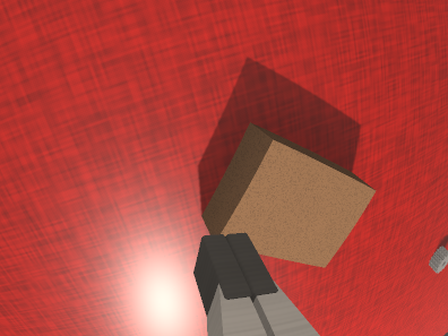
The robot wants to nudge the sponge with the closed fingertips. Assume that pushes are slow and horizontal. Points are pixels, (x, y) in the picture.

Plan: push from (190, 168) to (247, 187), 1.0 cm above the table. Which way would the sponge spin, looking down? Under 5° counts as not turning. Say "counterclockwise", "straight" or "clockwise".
straight
